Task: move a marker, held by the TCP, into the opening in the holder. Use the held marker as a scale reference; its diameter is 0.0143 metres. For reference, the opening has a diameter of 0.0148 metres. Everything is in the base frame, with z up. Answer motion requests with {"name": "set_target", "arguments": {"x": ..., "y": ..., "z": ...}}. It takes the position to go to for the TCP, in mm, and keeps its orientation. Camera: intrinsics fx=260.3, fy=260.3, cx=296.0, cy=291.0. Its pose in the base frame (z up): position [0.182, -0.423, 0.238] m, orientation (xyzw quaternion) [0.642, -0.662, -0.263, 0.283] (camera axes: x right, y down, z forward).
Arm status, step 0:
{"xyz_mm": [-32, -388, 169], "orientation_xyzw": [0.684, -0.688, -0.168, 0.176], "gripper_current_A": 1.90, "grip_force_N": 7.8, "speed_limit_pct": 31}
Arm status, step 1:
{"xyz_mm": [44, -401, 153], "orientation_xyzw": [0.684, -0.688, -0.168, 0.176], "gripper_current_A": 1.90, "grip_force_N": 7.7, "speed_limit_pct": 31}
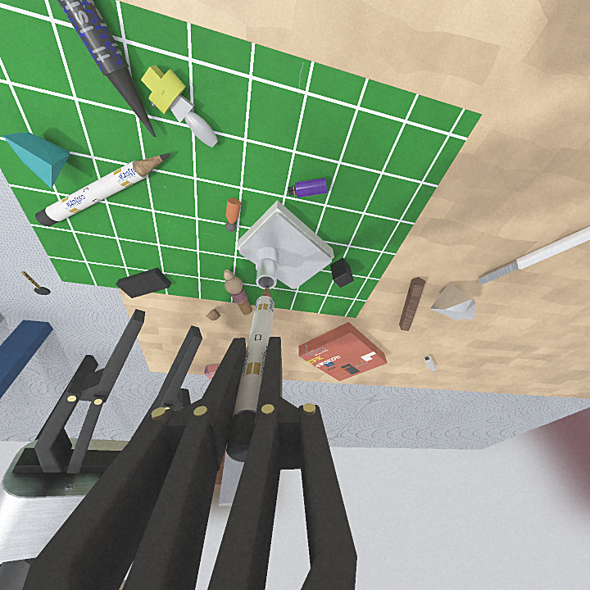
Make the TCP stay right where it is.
{"name": "set_target", "arguments": {"x": 44, "y": -401, "z": 153}}

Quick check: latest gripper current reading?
1.90 A

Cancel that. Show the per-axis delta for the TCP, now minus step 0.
[76, -13, -16]
